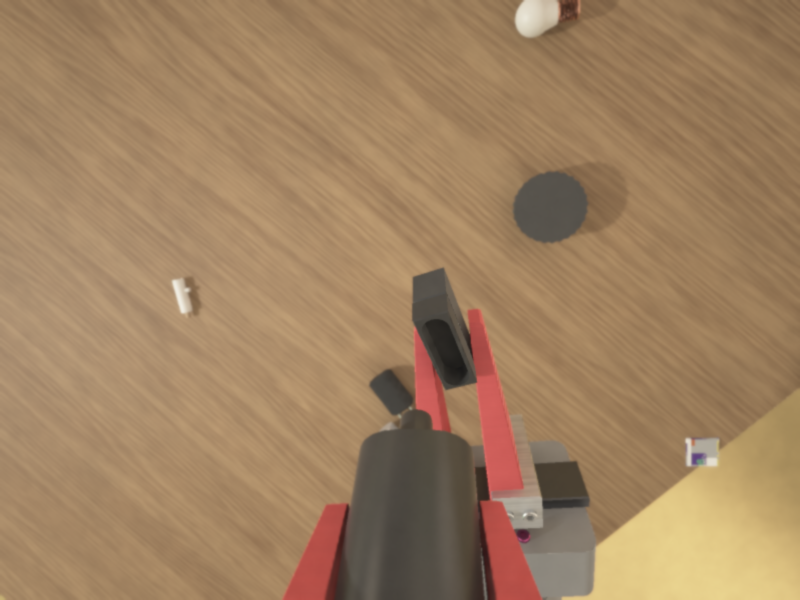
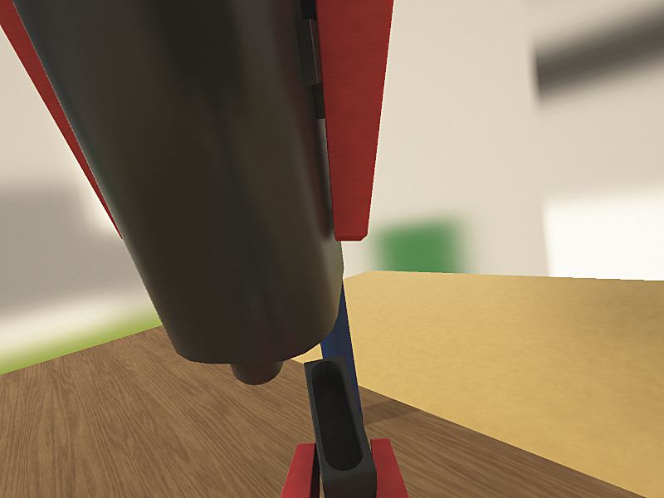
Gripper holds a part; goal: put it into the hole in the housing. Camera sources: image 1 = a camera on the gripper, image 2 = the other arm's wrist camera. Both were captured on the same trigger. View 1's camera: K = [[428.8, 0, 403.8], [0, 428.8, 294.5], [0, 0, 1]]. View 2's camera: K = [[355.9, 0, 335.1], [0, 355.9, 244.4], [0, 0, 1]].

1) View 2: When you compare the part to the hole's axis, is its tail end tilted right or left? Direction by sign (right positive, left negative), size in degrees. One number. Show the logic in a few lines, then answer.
Leading end at [274, 324]
30 mm back along its center line: [232, 161]
If it were straight, that would be at [240, 160]
The difference has a component of 8.4 px left
At about 7.45 px/mm, that's 8.4 / 7.45 = 1.1 mm
Its tail end leans asin(1.1 / 30) = 2° that way, so its leading end points right
Answer: -2
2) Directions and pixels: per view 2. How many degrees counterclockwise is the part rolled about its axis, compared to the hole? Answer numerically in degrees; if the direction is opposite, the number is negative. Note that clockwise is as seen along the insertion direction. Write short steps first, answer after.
Across its leading end, its midline runs from [255, 325] to [294, 324]
Matched to the hole, that would run from [254, 329] to [294, 320]
So it's rolled about 17° clockwise
Answer: -17
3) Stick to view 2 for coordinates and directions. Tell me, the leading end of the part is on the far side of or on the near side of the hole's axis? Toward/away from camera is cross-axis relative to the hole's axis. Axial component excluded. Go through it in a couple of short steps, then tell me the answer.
View 2: leading end at [274, 324], hole at [334, 407]
View 1: leading end at [418, 443], hole at [446, 354]
Let g be the gap along the axis, d the offset away from view 2's camera, and s the offset to the right in view 2
s ≈ -9.1 mm
In view 2 it looks 14.7 mm out along the axis: 0.58 g + 0.81 d + 0.07 s = 14.7
In view 1 it looks 21.3 mm out along the axis: 0.68 g - 0.71 d - 0.18 s = 21.3
Solving: g = 27.9 mm, d = -1.0 mm
Answer: near side
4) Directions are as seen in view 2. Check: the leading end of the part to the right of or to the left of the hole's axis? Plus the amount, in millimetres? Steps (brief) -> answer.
Leading end at [274, 324], hole at [334, 407]
Gap along the axis ≈ 27.8 mm
Pushed straight in, it lands at [294, 420]
Its miss has a component of 41.7 px left
Scale that way ≈ 4.57 px/mm
Offset = 41.7 / 4.57 = 9.1 mm
Answer: left, 9.1 mm
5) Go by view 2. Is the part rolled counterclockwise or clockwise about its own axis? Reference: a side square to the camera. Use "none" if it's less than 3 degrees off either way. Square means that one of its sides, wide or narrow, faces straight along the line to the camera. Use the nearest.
clockwise
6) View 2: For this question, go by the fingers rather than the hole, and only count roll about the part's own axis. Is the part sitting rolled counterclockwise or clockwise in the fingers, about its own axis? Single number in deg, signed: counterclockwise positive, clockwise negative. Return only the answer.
0
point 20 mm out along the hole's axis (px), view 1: [450, 407]
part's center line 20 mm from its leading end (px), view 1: [415, 525]
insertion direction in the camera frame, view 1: [0.02, -0.57, 0.82]
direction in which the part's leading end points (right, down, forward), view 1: [0.06, -0.58, 0.81]
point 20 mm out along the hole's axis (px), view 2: [327, 342]
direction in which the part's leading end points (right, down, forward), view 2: [0.11, 0.86, 0.50]
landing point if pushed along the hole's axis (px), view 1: [418, 364]
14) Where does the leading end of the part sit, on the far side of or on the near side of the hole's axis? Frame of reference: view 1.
far side
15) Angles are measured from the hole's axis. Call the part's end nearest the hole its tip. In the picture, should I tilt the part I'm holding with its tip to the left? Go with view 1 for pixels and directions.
Yes
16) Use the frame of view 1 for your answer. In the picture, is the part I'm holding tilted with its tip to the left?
No
